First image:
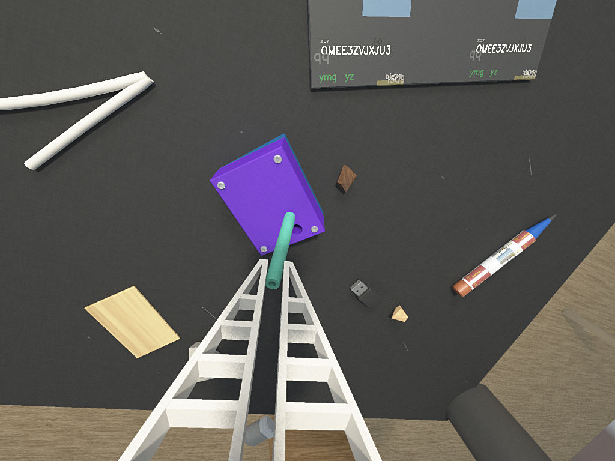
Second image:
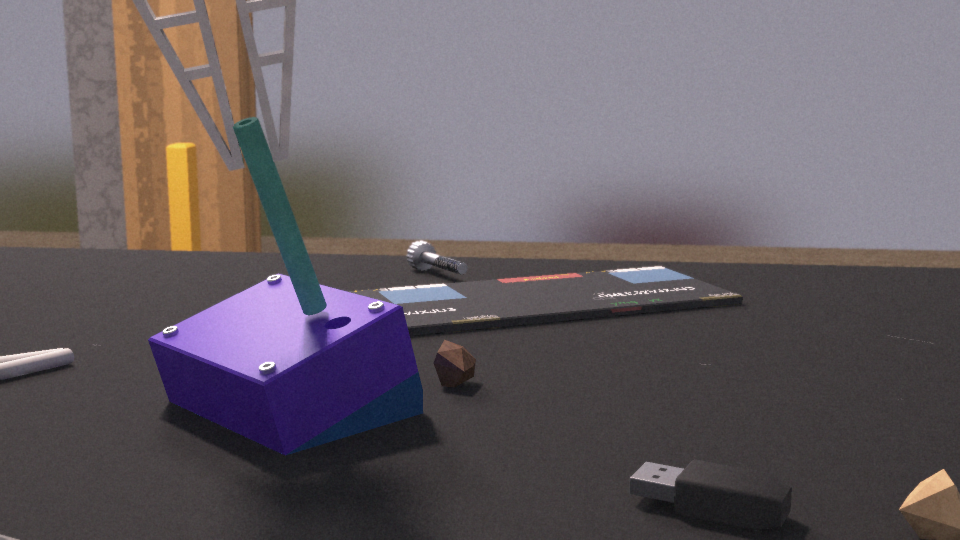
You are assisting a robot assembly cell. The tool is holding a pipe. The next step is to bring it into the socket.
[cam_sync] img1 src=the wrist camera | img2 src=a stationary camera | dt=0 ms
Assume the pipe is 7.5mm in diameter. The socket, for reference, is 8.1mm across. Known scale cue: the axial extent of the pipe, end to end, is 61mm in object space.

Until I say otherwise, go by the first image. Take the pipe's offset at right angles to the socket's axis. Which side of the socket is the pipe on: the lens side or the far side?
the lens side
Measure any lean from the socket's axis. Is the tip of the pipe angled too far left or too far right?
Too far right
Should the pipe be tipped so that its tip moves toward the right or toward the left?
Its tip should move toward the left.
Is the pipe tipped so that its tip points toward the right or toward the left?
Its tip points toward the right.
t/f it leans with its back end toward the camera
false
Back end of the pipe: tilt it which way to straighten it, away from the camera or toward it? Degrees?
Toward the camera, 3°
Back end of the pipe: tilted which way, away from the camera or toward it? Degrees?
Away from the camera, 3°
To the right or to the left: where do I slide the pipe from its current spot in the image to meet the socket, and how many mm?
To the right, 5.3 mm
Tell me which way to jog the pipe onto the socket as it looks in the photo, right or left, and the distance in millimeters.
Right, 5.3 millimeters
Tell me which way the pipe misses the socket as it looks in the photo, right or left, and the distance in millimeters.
Left, 5.3 millimeters
